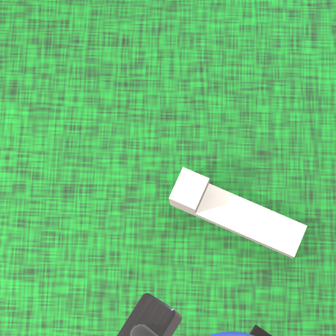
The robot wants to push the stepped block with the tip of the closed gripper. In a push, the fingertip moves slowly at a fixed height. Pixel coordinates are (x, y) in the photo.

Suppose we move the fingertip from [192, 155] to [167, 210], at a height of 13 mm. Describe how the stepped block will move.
It slides, and turns counterclockwise by about 35° (seen from above).
